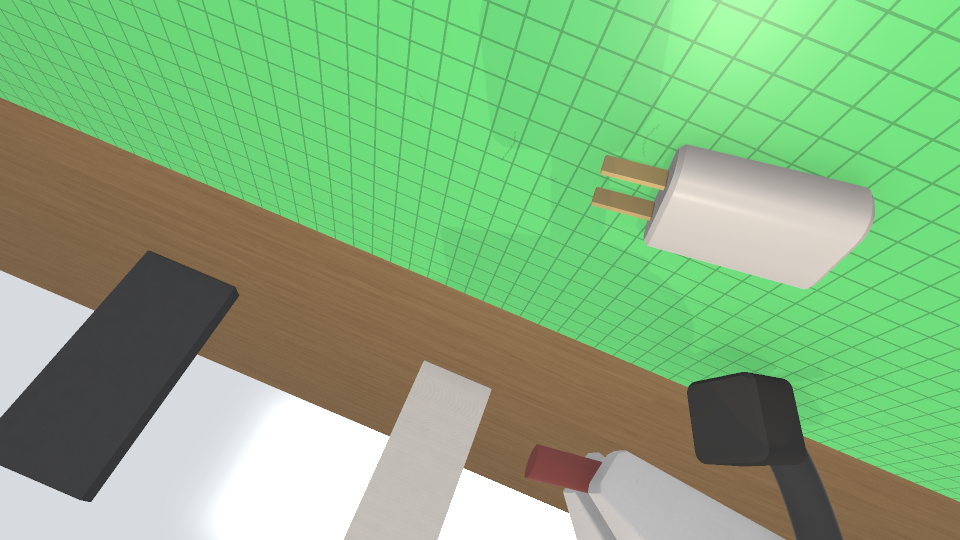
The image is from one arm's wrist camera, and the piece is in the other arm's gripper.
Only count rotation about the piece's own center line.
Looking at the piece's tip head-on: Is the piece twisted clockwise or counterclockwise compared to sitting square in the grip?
Clockwise
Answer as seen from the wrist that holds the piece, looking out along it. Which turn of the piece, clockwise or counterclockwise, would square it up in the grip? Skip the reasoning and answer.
Clockwise
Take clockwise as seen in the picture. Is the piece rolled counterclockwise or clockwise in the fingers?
Clockwise
